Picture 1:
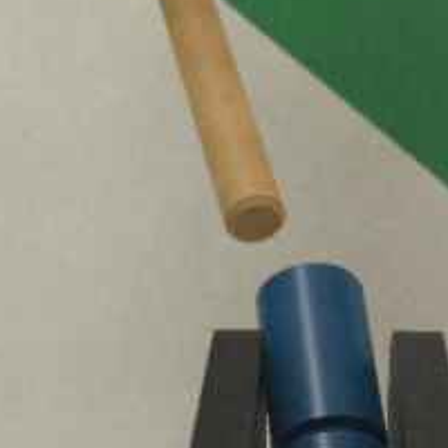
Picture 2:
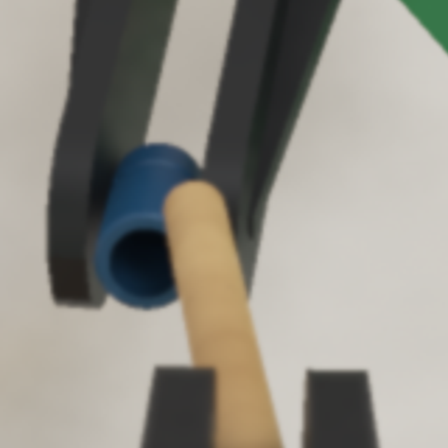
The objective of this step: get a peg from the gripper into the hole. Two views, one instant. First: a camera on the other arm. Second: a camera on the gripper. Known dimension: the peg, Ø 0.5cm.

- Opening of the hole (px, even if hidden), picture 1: [309, 295]
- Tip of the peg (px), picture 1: [256, 223]
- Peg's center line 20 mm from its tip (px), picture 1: [210, 77]
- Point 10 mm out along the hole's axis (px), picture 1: [297, 204]
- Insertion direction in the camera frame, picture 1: [0.10, 0.76, -0.65]
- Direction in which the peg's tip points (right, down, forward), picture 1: [0.22, 0.66, -0.71]
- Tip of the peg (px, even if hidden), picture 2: [193, 206]
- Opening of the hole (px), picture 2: [145, 263]
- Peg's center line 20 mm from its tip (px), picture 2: [216, 315]
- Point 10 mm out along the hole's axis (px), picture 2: [138, 303]
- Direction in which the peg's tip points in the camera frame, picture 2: [-0.12, -0.44, 0.89]
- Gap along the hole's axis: 2.7 mm
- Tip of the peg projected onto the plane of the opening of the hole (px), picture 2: [194, 197]
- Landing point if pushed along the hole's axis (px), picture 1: [259, 249]
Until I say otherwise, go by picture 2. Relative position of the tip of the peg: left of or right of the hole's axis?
Right
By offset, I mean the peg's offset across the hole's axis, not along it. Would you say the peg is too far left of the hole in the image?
No
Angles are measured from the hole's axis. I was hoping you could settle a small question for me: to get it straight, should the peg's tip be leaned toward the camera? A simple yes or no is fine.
No
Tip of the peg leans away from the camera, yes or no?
No
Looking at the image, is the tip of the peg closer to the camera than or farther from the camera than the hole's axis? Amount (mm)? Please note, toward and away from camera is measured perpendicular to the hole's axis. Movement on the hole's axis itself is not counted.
6.4 mm closer
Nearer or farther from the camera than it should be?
nearer
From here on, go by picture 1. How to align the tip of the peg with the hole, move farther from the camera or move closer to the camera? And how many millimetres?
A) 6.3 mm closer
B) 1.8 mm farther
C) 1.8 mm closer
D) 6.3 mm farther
D
